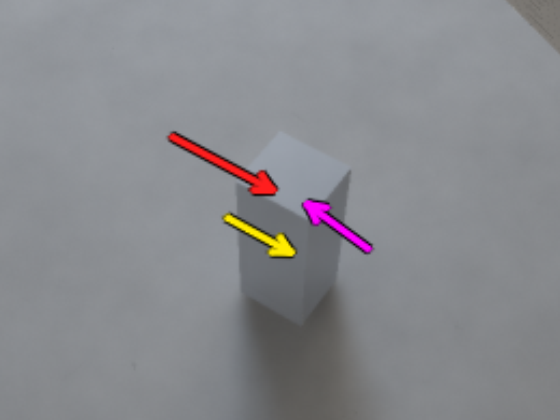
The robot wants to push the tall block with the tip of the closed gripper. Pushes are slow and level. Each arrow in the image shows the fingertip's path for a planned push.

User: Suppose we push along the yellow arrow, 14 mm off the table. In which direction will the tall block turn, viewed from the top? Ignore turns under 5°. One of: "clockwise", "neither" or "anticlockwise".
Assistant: clockwise
